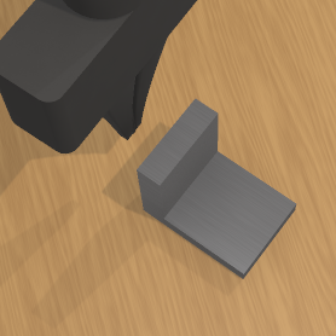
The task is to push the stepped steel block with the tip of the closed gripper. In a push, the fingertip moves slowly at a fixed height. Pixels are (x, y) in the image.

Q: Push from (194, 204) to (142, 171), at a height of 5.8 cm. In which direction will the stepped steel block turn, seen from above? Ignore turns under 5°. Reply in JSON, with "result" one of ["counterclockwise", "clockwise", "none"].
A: {"result": "clockwise"}
